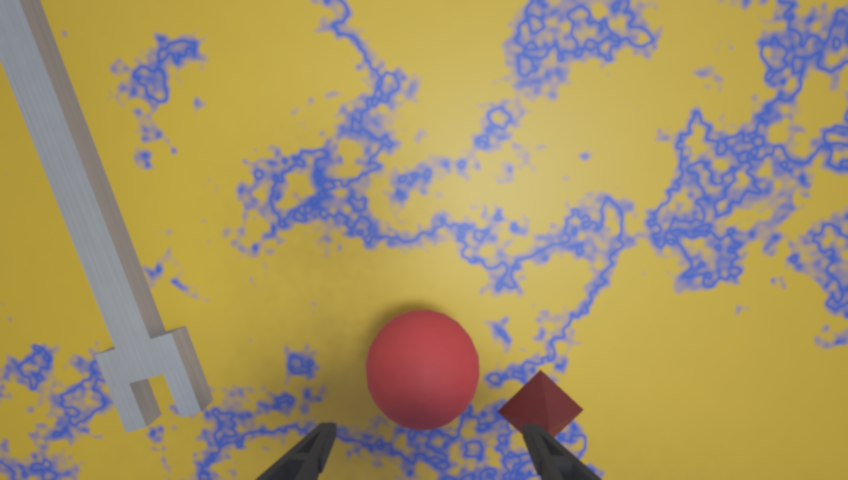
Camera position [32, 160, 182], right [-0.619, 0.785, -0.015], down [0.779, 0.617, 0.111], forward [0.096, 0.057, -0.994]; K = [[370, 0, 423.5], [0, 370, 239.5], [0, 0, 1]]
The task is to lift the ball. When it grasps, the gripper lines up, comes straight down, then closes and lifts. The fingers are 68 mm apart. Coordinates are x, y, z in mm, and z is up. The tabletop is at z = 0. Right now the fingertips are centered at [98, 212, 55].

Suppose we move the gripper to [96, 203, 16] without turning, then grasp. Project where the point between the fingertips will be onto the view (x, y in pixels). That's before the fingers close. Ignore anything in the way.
[418, 363]

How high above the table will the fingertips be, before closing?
16 mm

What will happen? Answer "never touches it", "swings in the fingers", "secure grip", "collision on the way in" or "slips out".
secure grip
